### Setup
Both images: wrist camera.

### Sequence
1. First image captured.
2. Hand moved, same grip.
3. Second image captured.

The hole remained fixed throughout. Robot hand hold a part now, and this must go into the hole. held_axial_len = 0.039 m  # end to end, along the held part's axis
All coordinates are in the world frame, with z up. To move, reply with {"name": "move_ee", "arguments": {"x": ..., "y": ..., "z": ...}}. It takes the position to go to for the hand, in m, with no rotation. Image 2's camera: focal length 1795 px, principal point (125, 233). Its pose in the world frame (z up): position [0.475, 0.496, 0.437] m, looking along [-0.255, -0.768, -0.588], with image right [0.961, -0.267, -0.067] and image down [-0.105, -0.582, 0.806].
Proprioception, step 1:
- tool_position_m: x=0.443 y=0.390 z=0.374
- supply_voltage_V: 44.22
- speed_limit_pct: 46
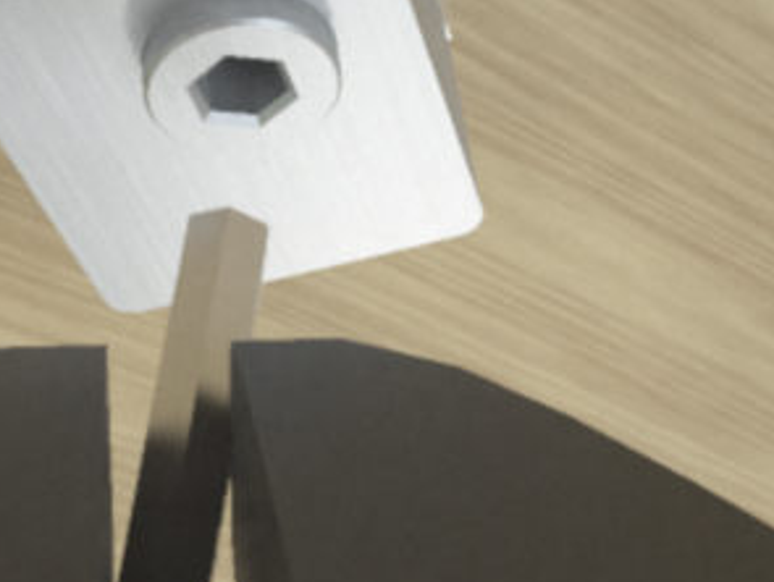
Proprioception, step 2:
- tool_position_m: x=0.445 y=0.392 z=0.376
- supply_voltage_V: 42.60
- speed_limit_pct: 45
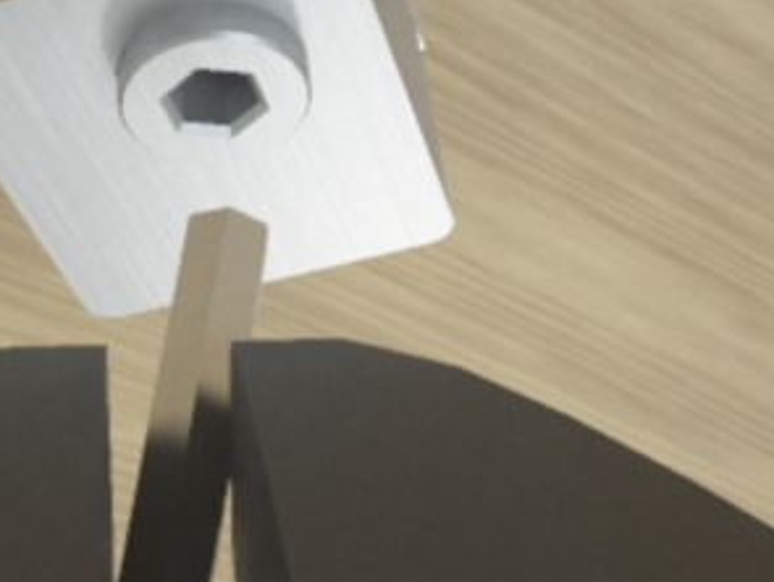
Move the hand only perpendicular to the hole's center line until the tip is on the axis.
{"name": "move_ee", "arguments": {"x": 0.445, "y": 0.391, "z": 0.376}}
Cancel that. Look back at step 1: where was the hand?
x=0.443 y=0.390 z=0.374
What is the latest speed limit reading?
45%
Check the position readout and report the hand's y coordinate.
0.392
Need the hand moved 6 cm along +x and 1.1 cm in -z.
{"name": "move_ee", "arguments": {"x": 0.505, "y": 0.392, "z": 0.365}}
